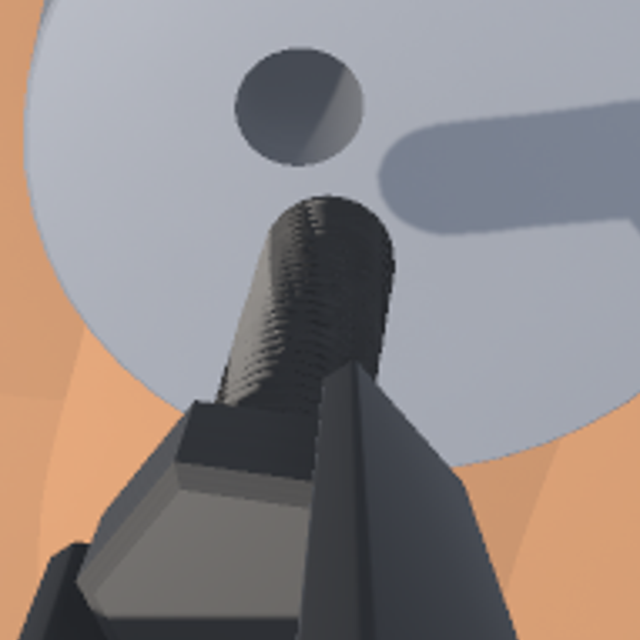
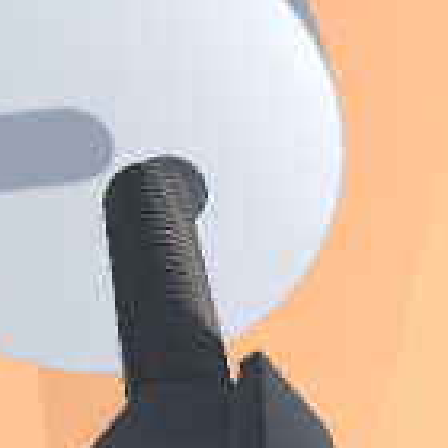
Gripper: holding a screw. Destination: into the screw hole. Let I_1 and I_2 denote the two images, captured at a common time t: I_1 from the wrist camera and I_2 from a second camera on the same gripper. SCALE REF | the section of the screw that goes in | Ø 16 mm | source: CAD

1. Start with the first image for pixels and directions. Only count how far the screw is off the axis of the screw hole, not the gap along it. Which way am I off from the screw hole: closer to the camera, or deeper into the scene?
Deeper into the scene.

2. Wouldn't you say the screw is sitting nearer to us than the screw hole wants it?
No

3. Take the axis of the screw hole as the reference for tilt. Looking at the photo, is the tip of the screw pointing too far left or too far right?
It's pointing too far right.

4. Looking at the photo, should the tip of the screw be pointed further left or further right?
It should be pointed further left.

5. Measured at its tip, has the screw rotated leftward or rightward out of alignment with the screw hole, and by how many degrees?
Rightward, 6.7°

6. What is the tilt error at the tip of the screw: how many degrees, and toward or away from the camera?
8.0° away from the camera

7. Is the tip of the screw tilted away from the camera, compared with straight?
Yes

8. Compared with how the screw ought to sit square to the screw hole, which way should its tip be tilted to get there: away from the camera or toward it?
Toward it

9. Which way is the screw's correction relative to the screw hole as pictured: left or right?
Left
